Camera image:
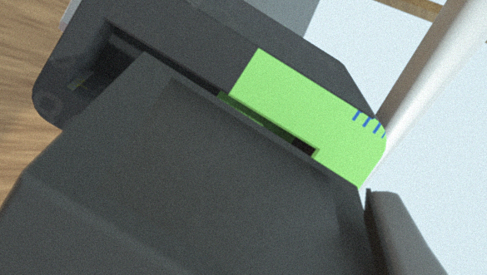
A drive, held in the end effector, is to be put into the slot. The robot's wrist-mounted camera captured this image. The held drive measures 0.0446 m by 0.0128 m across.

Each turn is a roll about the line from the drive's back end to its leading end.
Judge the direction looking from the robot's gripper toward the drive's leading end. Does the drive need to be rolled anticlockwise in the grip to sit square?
yes
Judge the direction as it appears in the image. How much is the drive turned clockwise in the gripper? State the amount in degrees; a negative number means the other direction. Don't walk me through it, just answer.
32
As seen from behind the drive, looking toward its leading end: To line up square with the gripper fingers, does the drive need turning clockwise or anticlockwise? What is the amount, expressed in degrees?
anticlockwise, 32°
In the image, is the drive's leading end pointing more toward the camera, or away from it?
away
